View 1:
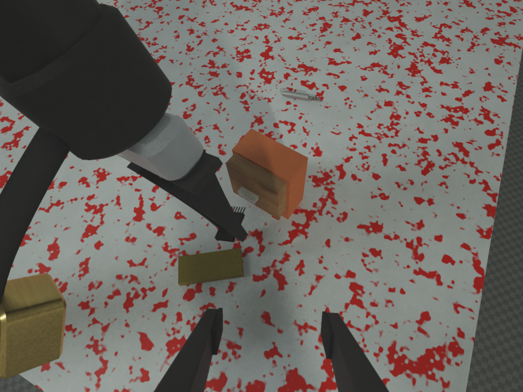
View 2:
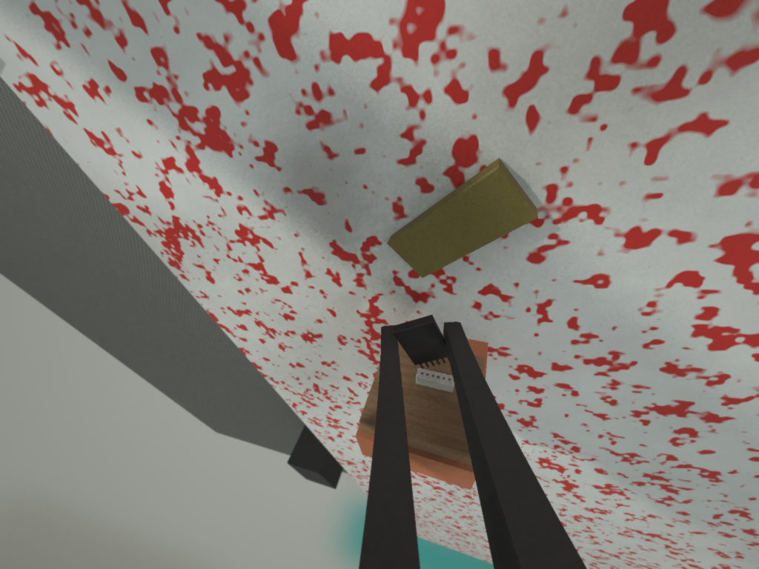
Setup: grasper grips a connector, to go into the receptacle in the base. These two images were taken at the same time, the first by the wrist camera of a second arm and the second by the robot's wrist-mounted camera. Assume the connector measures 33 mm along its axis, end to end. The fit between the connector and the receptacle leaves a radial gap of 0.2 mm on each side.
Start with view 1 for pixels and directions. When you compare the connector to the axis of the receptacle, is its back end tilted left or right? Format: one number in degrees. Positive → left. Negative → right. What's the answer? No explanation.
-13.1
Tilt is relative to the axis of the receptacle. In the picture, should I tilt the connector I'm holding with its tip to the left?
No
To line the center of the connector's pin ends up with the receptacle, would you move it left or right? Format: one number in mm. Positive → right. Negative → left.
0.0
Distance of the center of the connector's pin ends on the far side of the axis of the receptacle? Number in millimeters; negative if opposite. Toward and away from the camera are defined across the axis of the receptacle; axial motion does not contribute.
0.0
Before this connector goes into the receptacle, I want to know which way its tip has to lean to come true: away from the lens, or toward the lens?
Toward the lens
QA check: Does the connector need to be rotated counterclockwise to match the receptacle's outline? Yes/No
No
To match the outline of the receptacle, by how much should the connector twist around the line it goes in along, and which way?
Clockwise, 19.3°.
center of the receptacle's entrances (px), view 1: (245, 198)
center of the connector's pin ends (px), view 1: (238, 206)
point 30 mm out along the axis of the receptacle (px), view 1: (224, 224)
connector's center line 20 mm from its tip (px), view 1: (229, 226)
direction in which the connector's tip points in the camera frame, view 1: [0.30, -0.78, 0.55]
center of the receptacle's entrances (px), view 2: (435, 376)
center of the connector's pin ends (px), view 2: (436, 364)
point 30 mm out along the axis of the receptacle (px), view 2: (438, 338)
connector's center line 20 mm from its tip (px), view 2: (422, 341)
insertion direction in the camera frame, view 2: [0.09, 0.72, 0.69]
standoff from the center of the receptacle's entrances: 10.1 mm
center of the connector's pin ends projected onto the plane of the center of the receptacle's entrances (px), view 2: (435, 376)
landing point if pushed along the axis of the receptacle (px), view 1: (245, 198)
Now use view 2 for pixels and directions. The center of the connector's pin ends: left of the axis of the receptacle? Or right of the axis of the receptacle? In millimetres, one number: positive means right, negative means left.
0.0
